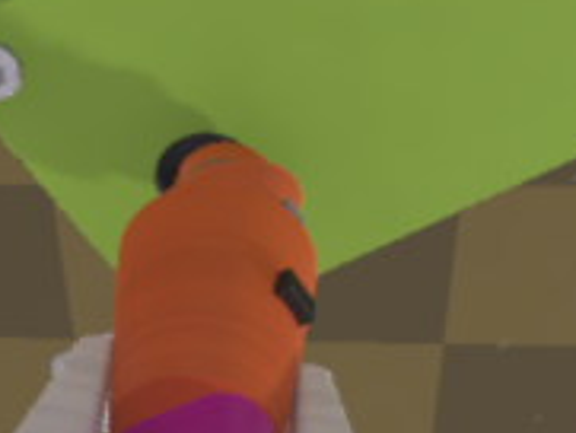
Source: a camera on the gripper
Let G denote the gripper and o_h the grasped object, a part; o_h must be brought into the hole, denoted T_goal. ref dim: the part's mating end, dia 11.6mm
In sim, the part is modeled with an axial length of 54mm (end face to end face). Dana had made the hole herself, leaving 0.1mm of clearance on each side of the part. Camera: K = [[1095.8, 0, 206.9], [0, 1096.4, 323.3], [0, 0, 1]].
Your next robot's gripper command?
Move the part 2 mm left and 3 mm away from the camera. Then slide it straight in.
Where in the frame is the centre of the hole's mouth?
(208, 180)
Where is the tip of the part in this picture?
(227, 184)
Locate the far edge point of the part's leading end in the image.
(222, 223)
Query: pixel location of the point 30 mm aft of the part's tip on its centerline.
(204, 363)
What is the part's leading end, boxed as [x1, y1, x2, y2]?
[179, 142, 275, 223]
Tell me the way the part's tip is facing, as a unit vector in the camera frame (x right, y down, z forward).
[0.09, -0.65, 0.76]
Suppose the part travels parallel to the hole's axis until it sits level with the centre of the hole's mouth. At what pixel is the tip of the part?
(229, 164)
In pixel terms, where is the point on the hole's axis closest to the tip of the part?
(205, 200)
